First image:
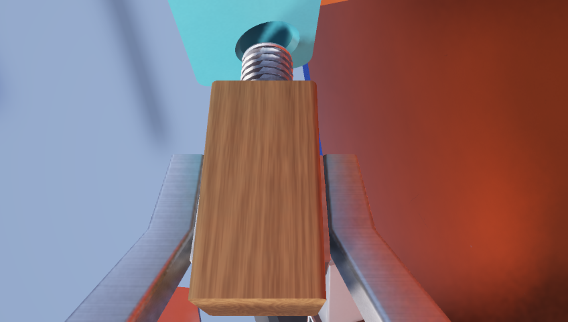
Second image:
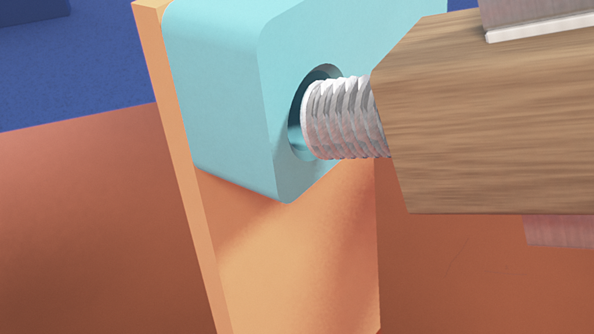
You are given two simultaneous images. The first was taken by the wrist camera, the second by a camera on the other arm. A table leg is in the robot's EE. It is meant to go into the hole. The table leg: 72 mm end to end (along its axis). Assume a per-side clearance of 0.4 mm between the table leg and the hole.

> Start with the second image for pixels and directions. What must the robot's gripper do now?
Tilt the table leg's rear end 18° toward the bottom of the picture, pivoting on its tip. Shift the table leg 1.2 mm toward the top of the picture and 3.1 mm away from the viewer. Then guide it straight in.
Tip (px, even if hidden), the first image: (267, 60)
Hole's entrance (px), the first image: (267, 45)
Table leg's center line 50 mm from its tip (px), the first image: (263, 211)
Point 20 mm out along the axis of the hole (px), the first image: (284, 101)
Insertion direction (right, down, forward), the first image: [-0.26, -0.91, 0.33]
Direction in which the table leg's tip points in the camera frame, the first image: [0.00, -0.87, 0.49]
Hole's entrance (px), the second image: (318, 113)
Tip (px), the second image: (320, 120)
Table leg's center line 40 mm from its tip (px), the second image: (534, 103)
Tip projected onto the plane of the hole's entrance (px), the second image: (308, 116)
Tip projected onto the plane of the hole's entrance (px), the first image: (265, 52)
